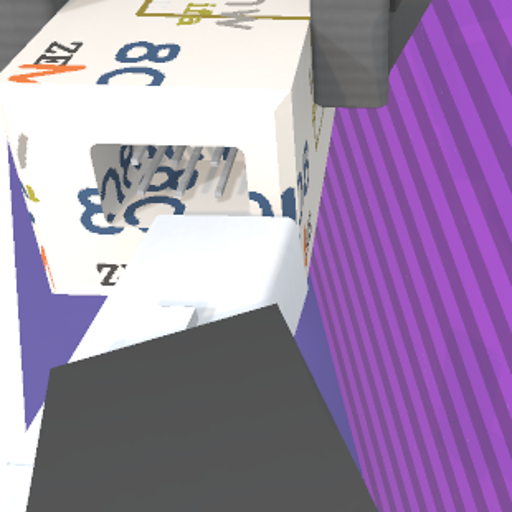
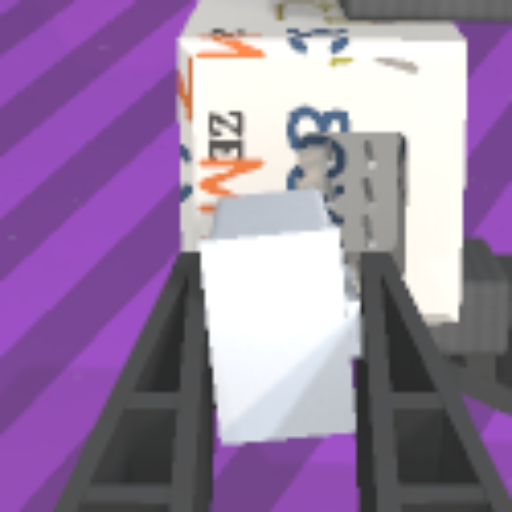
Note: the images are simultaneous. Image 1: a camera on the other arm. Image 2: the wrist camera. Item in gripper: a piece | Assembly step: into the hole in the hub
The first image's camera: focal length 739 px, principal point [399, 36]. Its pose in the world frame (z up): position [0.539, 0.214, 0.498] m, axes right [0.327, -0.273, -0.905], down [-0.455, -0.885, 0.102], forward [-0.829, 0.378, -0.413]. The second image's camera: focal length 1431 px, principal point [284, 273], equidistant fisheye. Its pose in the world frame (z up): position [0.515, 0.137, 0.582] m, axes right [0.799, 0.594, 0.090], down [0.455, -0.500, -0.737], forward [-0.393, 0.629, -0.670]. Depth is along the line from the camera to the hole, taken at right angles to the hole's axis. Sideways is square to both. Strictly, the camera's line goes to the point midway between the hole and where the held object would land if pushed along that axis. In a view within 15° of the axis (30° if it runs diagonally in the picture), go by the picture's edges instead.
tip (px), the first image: [233, 253]
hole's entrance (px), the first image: [172, 188]
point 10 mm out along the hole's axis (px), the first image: [141, 258]
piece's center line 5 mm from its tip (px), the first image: [217, 288]
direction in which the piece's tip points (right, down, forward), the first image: [0.11, -0.46, 0.88]
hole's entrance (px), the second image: [352, 208]
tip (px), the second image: [275, 268]
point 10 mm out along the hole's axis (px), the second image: [356, 234]
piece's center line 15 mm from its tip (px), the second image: [277, 299]
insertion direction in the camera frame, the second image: [0.00, -0.29, 0.96]
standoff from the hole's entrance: 1 mm
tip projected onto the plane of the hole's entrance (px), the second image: [275, 264]
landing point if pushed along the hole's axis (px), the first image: [235, 245]
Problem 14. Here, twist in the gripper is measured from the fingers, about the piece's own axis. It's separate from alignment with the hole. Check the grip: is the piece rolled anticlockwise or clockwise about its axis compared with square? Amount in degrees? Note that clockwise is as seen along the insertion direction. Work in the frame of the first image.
anticlockwise, 5°
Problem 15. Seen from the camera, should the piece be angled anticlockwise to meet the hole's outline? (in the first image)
No
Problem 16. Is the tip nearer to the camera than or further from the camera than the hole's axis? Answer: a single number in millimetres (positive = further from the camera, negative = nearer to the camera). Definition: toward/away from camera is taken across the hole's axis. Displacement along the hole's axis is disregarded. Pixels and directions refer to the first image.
5
